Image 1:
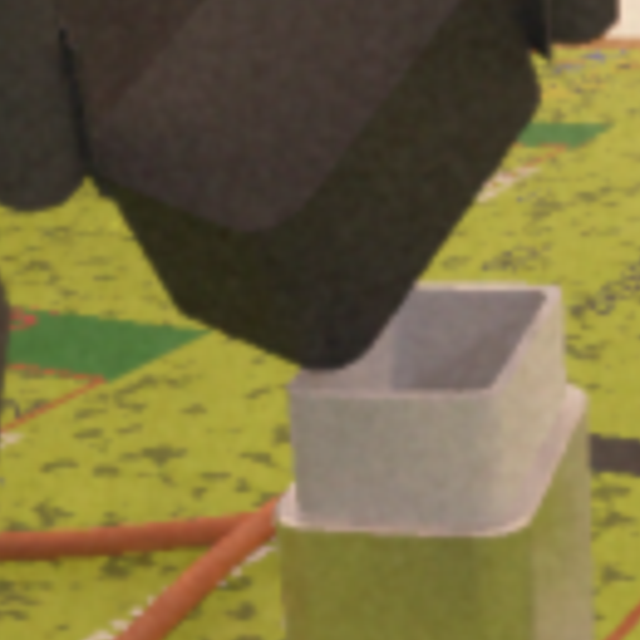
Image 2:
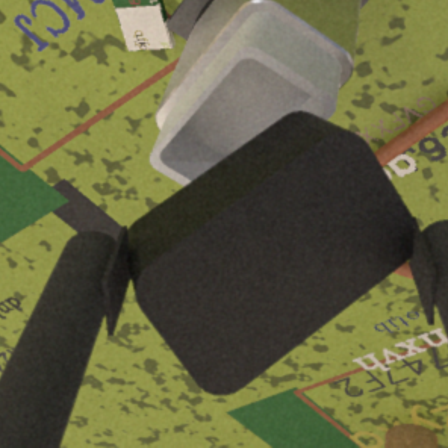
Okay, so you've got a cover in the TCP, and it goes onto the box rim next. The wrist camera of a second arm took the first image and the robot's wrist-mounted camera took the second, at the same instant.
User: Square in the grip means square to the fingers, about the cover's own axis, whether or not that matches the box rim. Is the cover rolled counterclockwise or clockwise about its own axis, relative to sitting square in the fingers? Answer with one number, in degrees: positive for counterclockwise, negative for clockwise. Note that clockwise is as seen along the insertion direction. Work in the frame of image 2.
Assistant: 31

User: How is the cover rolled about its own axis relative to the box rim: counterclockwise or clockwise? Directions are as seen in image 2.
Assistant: clockwise

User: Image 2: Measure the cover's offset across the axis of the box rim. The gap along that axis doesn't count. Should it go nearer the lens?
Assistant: Yes

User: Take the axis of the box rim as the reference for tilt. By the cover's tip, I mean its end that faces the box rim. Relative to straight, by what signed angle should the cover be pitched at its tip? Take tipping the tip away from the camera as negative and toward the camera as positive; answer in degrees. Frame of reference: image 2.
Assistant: +35°

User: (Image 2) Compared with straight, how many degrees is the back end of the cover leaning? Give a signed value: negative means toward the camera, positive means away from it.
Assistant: -35°

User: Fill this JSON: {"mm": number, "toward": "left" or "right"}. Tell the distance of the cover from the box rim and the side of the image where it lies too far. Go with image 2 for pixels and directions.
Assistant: {"mm": 8, "toward": "right"}
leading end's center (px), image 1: [358, 190]
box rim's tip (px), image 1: [433, 335]
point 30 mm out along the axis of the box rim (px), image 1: [421, 119]
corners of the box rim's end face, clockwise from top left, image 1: [383, 282], [566, 284], [496, 402], [277, 395]
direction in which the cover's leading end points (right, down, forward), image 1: [0.23, 0.62, 0.75]
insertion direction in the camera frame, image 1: [0.06, 0.97, 0.23]
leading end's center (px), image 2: [249, 221]
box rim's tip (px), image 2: [238, 134]
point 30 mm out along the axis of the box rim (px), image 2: [213, 221]
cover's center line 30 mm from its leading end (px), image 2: [283, 262]
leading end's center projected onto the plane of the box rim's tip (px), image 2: [261, 168]
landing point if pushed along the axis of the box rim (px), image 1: [367, 322]
